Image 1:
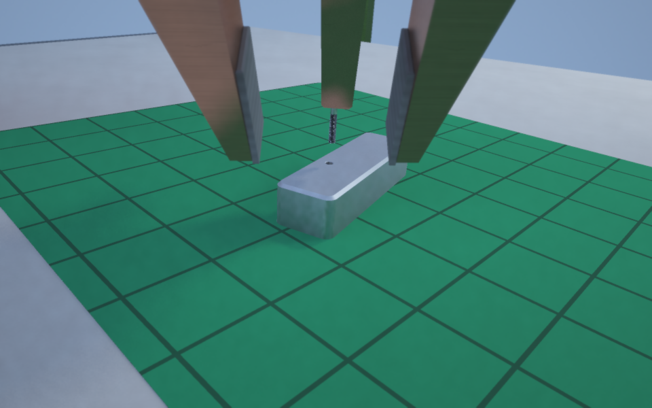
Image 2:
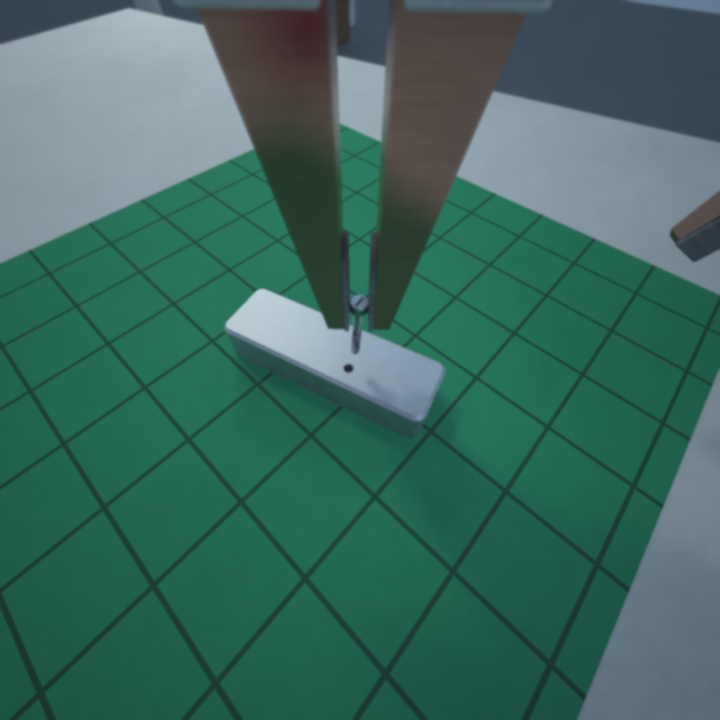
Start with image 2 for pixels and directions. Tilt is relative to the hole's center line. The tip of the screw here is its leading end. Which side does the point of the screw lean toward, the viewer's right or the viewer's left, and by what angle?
The viewer's left, 3°
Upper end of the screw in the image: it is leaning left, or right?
right
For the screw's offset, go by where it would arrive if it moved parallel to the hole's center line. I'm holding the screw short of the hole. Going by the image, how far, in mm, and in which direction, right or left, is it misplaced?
2 mm, right
